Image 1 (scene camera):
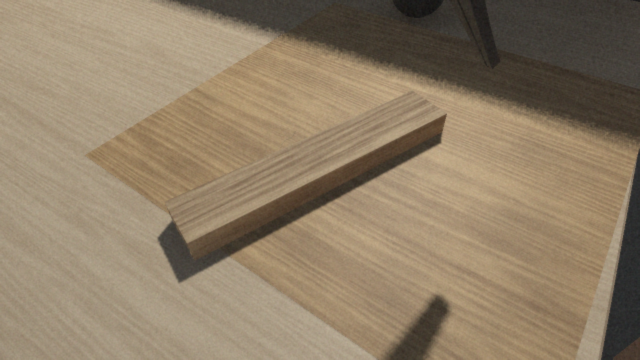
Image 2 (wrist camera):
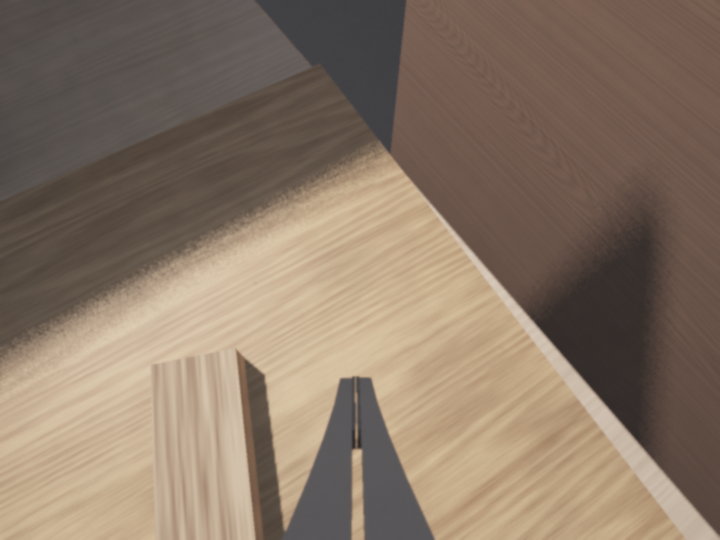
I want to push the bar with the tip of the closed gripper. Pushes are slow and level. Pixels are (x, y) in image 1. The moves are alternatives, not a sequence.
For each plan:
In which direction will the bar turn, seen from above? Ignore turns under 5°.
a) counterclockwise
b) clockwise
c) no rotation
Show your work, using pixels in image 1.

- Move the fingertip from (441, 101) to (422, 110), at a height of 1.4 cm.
Center of mass: (319, 162)
Looking along the push, its line passes 0.1 cm left of the center of mass.
That leaves almost no lever to turn it.
Answer: c

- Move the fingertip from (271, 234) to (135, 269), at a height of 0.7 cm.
Center of mass: (319, 162)
Looking along the push, its line passes 5.5 cm left of the center of mass.
The fingertip meets that side 73° from head-on, so it slides along it, and the force ends up near the center of mass.
Answer: c
